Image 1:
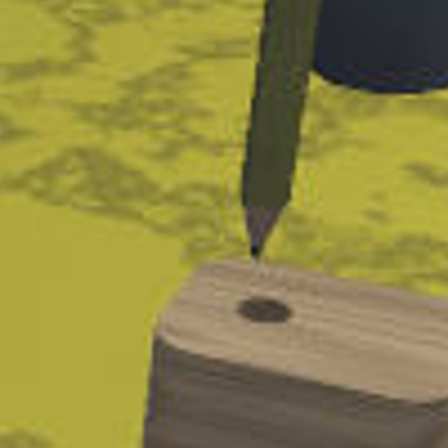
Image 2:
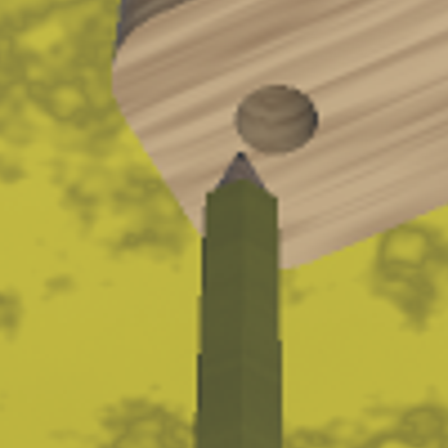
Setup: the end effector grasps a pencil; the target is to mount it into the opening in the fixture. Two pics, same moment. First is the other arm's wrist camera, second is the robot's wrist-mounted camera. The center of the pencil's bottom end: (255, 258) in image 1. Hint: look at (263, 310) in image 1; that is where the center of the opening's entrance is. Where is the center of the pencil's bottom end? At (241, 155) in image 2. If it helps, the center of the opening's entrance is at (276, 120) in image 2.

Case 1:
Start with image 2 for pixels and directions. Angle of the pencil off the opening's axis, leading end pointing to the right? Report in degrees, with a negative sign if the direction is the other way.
0
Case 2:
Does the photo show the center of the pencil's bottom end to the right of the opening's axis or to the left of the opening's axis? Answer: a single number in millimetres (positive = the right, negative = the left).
-3.3
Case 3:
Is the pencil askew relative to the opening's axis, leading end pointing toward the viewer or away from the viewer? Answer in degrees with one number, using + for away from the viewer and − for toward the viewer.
0
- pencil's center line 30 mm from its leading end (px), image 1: (284, 57)
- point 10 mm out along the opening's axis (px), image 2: (277, 178)
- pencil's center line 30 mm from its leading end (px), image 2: (239, 359)
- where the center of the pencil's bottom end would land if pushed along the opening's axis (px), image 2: (241, 116)
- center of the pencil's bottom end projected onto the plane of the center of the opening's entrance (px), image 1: (248, 300)
